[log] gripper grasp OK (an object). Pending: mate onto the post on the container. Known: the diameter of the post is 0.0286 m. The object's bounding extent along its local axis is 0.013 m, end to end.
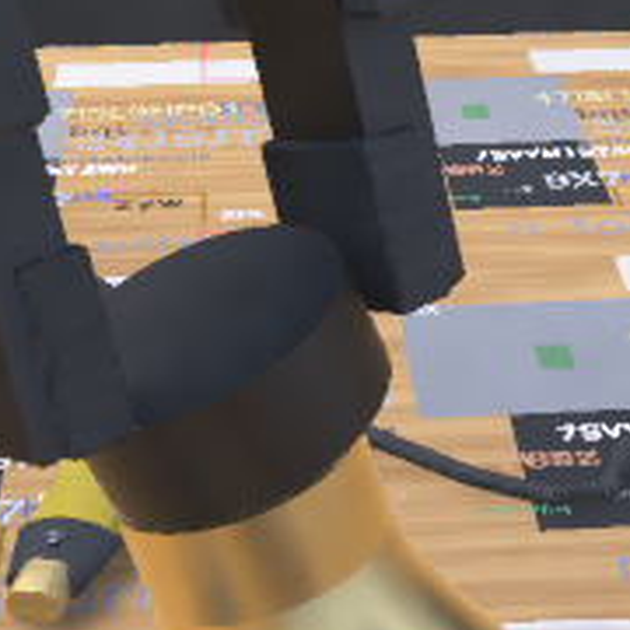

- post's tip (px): (233, 455)
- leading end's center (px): (246, 419)
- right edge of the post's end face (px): (351, 410)
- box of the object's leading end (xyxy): [103, 321, 392, 528]
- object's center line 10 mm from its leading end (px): (206, 346)
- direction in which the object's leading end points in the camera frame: [0.35, 0.78, 0.52]
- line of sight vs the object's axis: 59°
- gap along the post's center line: 5.5 mm
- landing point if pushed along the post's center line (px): (263, 463)
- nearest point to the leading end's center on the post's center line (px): (217, 412)

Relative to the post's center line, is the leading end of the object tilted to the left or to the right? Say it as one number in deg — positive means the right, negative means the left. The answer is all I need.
6

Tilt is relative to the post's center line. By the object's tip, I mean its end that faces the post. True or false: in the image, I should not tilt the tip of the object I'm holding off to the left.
False

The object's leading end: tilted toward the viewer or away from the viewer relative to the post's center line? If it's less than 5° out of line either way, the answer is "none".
away

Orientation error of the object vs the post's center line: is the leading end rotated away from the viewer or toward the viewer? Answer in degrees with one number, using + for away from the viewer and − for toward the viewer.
7

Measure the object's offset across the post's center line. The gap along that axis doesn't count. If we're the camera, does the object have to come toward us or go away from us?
away from us

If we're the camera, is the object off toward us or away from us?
toward us
